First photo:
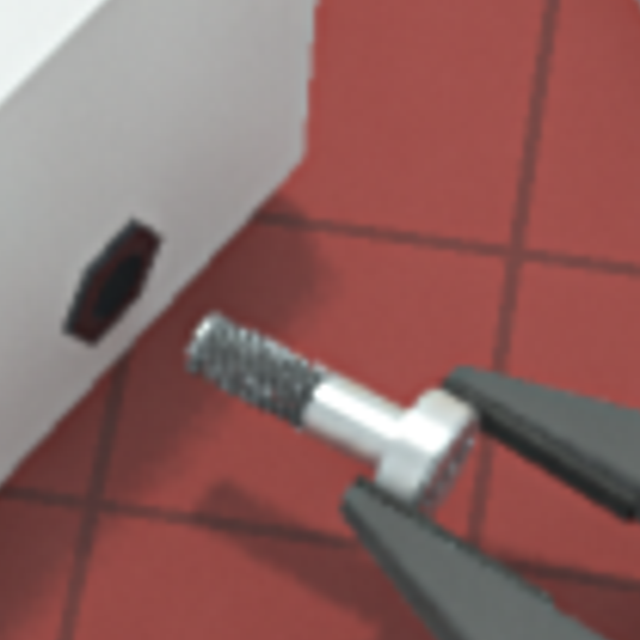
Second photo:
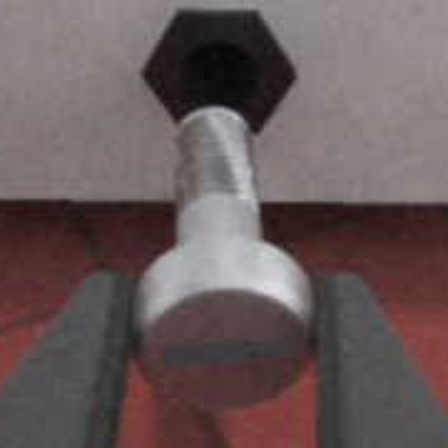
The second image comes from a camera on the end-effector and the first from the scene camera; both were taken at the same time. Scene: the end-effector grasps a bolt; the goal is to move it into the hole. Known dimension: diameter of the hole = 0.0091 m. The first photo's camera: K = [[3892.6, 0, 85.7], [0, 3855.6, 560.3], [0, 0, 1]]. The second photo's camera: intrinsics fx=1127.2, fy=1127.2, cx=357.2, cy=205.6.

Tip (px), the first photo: [202, 342]
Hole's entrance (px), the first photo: [117, 286]
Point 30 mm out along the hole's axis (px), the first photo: [329, 420]
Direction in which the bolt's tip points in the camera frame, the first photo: [-0.84, -0.47, 0.28]
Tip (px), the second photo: [213, 138]
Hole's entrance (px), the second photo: [219, 76]
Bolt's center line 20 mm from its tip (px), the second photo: [220, 258]
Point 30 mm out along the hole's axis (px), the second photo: [202, 240]
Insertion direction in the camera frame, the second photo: [-0.05, -0.59, 0.80]
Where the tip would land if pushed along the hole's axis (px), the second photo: [219, 79]
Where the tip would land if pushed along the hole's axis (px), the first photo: [117, 288]
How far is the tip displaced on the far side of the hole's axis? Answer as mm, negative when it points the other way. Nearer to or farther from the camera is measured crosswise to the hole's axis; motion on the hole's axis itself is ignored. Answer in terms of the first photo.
0.3
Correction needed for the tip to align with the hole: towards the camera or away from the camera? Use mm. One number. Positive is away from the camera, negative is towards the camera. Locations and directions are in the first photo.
-0.3
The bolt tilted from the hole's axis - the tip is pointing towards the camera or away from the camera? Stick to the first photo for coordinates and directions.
Towards
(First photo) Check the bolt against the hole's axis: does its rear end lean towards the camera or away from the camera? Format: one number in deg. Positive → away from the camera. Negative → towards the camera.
2.3
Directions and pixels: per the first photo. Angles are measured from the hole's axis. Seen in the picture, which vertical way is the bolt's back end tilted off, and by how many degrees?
Up, 4.5°
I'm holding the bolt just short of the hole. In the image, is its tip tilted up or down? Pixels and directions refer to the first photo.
Down
